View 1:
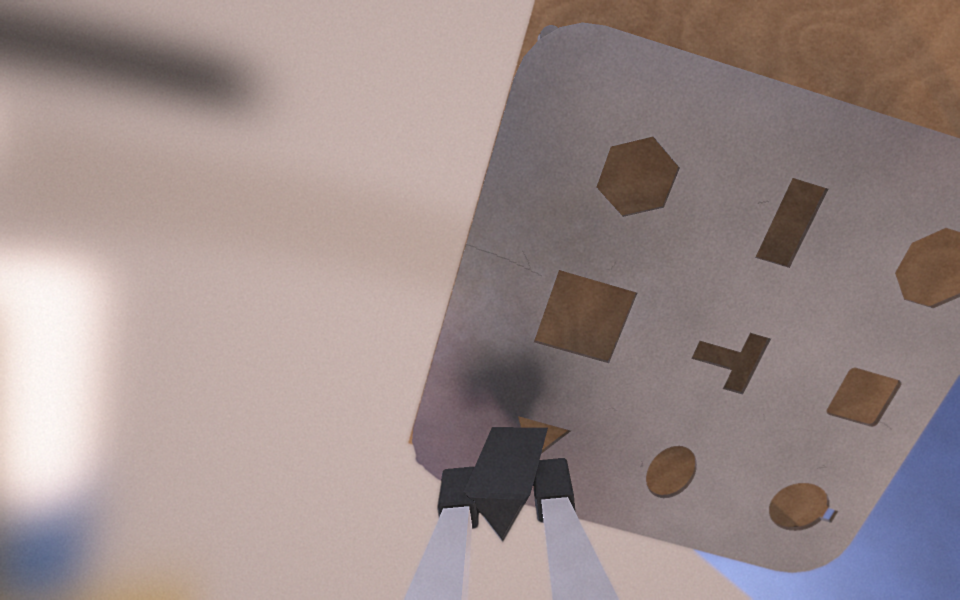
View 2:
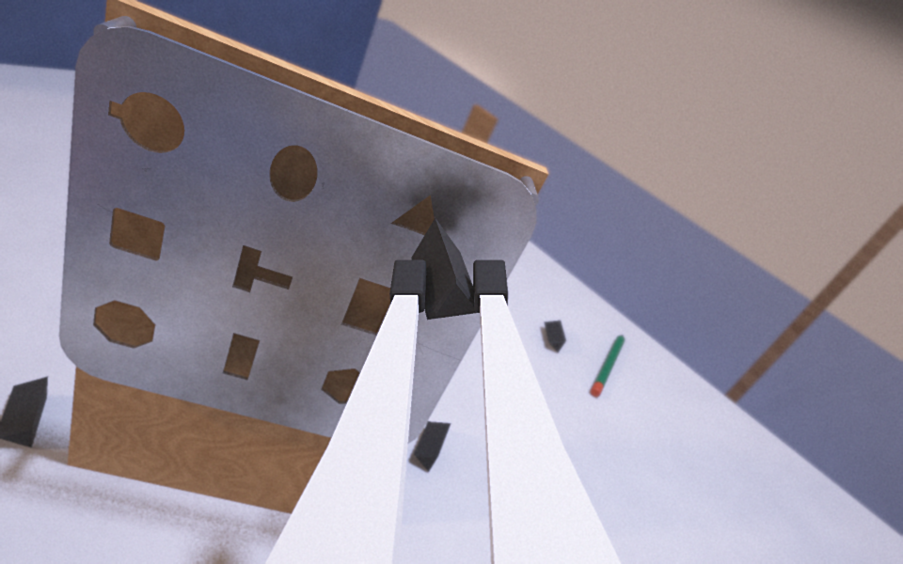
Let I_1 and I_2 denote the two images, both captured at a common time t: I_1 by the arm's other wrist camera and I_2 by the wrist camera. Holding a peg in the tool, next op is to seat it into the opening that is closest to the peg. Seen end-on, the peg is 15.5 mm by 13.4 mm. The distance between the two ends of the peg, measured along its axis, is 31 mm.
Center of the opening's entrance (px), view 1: (539,436)
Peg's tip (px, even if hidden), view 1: (521,440)
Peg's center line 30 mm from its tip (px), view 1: (499,508)
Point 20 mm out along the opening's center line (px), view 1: (543,481)
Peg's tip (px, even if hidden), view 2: (435,241)
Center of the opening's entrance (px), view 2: (419,219)
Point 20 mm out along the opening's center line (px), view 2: (417,252)
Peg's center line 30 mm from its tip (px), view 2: (455,302)
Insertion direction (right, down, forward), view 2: [-0.03, -0.55, 0.84]
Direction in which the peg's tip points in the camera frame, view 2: [-0.21, -0.59, 0.78]
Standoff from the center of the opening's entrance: 0.68 cm
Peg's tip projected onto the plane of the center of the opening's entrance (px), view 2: (435,230)
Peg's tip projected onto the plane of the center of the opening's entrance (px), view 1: (521,426)
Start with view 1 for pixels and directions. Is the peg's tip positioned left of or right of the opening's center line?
Left
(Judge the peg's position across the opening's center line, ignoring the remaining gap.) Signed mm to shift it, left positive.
-5.0 mm
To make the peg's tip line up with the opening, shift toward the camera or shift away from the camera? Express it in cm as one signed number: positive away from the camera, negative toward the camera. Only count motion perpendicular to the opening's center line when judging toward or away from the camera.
0.36
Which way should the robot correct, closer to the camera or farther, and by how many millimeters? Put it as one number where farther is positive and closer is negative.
+3.6 mm
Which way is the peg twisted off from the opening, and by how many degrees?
Counterclockwise, 23°
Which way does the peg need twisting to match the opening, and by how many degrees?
Clockwise, 23°
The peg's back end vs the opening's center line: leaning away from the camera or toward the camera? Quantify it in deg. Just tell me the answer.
Toward, 3°
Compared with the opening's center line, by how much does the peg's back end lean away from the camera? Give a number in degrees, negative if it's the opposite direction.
-3
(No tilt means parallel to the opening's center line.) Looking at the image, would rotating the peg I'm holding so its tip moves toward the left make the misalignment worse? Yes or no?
No
